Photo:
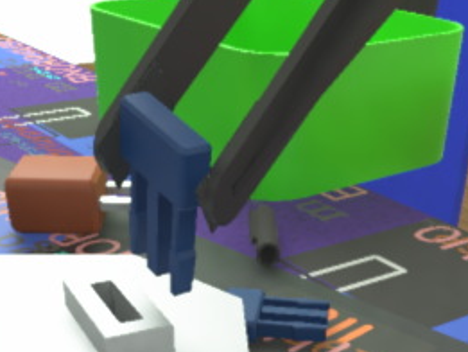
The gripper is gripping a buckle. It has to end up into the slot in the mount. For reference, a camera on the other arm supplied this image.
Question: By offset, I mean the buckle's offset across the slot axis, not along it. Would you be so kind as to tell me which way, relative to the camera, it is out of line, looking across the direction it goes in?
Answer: Away from the camera

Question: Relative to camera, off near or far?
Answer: Far

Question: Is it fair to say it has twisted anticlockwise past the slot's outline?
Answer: Yes

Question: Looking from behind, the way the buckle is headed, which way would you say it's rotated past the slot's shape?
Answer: Counterclockwise.

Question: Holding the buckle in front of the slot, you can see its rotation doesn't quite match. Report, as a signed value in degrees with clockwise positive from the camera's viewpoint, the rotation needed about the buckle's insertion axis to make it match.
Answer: +10 degrees

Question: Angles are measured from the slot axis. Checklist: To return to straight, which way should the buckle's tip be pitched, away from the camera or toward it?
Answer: The tip should be pitched 11° toward the camera.

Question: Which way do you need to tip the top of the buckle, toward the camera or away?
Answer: away

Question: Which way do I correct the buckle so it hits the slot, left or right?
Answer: left

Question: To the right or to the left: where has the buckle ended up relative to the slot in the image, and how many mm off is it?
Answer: To the right, 12.6 mm

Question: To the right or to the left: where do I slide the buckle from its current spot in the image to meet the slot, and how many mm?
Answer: To the left, 12.6 mm

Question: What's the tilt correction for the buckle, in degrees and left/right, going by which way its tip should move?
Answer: 4° right

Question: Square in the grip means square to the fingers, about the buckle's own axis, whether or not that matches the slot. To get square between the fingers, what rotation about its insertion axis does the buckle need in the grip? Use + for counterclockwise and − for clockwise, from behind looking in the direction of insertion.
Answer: 21°

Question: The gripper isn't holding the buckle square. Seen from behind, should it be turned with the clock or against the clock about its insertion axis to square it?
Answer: It should be turned against the clock.
